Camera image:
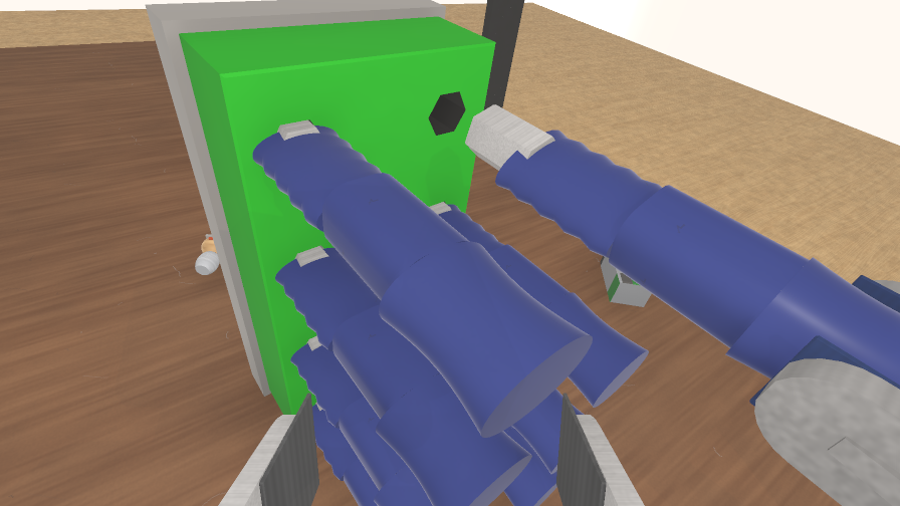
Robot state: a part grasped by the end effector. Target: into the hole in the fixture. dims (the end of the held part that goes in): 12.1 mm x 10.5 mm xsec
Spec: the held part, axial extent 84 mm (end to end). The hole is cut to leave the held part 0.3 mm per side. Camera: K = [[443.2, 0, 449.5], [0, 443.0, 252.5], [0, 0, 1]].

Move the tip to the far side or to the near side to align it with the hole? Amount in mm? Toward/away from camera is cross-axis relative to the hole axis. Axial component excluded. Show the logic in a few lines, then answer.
Tip at [484, 130], hole at [447, 113]
Gap along the axis ≈ 20.6 mm
Pushed straight in, it lands at [428, 95]
Its miss has a component of 25.3 px to the near side
Scale that way ≈ 2.81 px/mm
Offset = 25.3 / 2.81 = 9.0 mm
=> 9.0 mm to the far side
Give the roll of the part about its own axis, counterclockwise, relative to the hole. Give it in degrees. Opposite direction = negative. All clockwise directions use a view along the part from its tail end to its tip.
17
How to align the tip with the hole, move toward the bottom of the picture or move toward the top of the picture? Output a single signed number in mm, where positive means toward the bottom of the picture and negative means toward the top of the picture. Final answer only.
1.3
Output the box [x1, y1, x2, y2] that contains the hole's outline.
[429, 91, 465, 135]
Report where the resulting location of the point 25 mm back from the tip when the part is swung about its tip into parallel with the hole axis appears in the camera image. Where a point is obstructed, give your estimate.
[572, 184]
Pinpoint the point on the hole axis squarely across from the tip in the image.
[501, 147]
